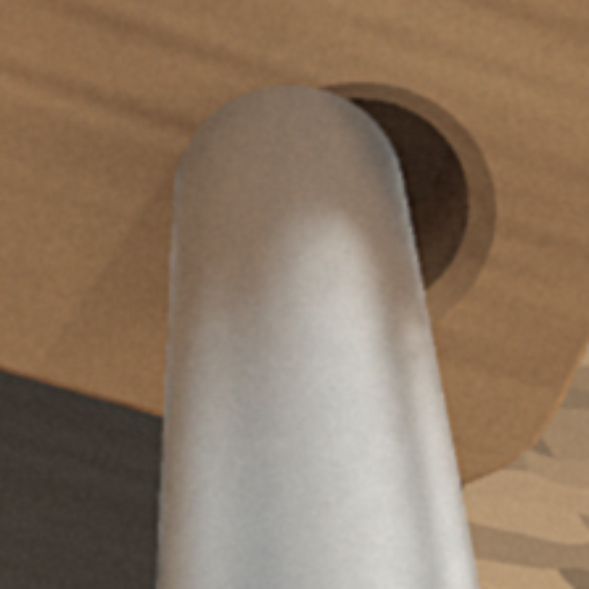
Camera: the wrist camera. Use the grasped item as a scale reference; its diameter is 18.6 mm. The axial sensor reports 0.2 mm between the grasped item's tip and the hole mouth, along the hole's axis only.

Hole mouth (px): [356, 220]
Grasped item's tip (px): [288, 199]
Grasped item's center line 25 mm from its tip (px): [298, 338]
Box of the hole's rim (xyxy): [241, 107, 471, 326]
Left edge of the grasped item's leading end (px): [174, 210]
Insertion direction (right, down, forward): [-0.01, -0.61, 0.79]
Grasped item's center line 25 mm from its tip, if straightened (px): [295, 337]
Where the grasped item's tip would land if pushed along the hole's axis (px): [288, 198]
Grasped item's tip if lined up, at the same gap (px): [356, 221]
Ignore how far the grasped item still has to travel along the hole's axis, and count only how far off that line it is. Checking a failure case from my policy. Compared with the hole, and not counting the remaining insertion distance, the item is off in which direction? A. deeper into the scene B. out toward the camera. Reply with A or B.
B
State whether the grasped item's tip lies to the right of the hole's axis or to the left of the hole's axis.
Left
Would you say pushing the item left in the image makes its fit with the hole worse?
Yes
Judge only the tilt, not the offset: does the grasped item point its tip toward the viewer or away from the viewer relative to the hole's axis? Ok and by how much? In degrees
Toward, 0.2 degrees
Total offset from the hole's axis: 5.9 mm
